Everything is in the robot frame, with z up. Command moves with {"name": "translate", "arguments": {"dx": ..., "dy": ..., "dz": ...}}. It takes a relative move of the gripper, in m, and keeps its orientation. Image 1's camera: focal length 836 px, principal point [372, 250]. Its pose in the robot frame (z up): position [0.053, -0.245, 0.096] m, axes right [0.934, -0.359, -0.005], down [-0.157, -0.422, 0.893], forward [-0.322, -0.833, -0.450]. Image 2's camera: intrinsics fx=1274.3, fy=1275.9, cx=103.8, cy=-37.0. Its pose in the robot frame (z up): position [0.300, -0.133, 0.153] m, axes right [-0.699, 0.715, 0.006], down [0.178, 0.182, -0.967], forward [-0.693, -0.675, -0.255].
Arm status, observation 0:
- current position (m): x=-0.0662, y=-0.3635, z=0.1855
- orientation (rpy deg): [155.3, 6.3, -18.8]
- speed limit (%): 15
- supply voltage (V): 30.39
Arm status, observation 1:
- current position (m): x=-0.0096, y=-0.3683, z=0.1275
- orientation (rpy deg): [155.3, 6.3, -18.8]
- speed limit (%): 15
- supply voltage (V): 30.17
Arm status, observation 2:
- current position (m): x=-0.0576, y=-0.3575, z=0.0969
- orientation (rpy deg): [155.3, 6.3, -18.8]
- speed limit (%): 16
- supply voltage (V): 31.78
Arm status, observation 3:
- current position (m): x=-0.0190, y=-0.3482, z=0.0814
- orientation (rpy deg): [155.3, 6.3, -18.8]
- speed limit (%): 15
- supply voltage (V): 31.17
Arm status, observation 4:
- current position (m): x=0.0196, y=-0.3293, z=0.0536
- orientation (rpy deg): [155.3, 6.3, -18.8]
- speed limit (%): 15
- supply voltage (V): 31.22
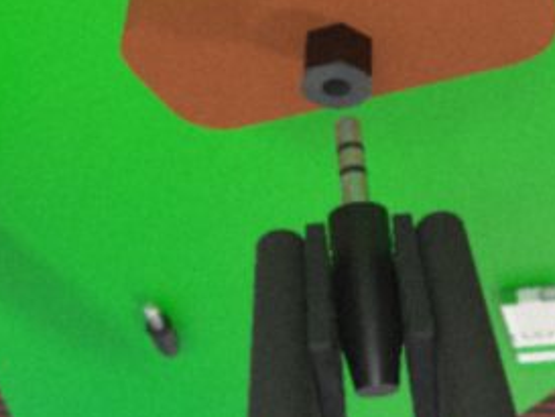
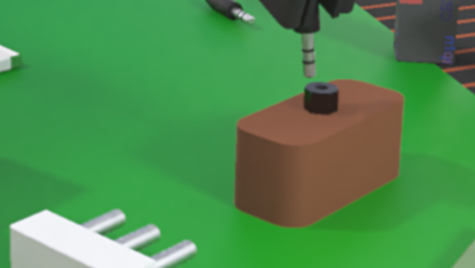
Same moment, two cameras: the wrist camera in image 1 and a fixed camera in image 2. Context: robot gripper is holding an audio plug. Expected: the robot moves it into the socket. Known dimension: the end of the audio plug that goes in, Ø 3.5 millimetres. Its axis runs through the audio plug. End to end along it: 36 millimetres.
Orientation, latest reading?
[155.3, 6.3, -18.8]
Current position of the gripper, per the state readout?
x=0.0196, y=-0.3293, z=0.0536
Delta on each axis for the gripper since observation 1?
x=0.0292, y=0.0390, z=-0.0739
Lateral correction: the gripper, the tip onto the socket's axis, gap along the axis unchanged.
{"name": "translate", "arguments": {"dx": 0.0003, "dy": 0.0044, "dz": 0.0000}}
